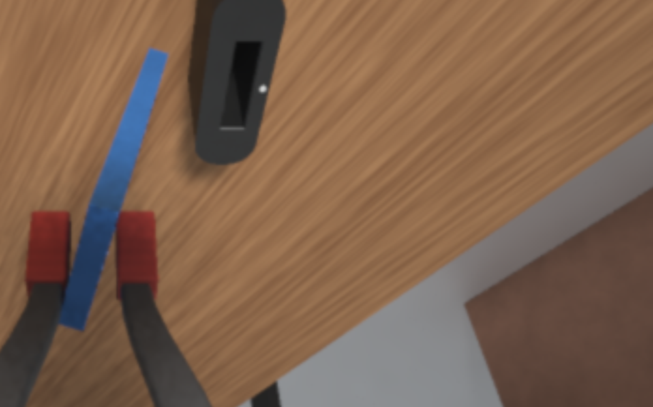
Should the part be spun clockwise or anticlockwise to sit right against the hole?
anticlockwise
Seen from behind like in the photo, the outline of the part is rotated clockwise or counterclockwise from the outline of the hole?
clockwise
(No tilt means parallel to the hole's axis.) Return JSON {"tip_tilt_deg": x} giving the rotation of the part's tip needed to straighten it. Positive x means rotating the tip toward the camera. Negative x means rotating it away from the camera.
{"tip_tilt_deg": 18}
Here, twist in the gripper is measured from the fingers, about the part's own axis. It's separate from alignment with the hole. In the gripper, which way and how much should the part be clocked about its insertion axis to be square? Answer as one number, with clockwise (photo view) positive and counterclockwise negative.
-14°
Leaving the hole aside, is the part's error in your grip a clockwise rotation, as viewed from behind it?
Yes
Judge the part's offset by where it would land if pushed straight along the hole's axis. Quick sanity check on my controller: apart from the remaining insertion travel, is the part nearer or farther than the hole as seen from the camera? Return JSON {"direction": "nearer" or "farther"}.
{"direction": "nearer"}
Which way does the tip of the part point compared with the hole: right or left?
Right
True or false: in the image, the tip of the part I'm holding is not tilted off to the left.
True
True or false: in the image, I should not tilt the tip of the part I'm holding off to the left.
False
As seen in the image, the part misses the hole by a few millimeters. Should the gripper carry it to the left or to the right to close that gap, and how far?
To the right, 29.6 mm
